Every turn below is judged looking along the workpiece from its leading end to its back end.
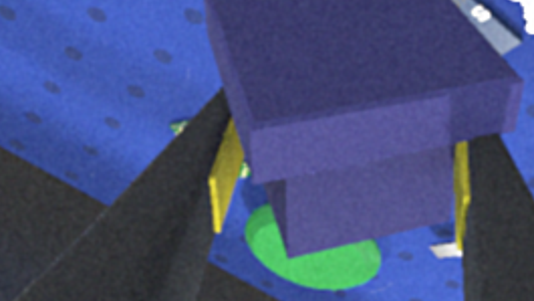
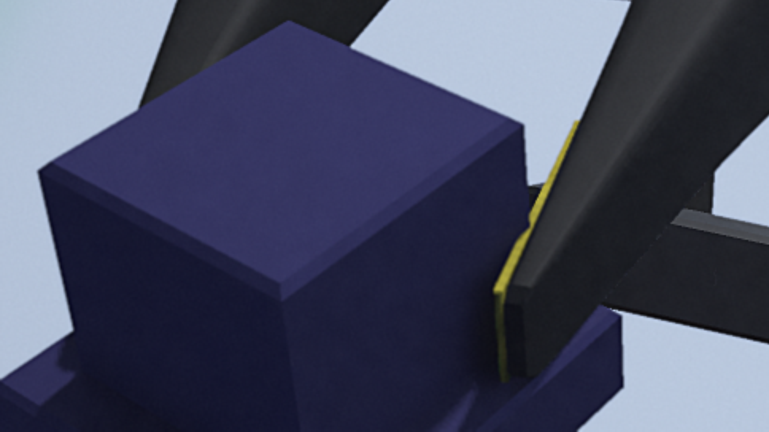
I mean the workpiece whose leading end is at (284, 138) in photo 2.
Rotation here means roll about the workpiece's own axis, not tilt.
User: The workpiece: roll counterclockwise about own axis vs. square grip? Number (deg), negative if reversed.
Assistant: -23
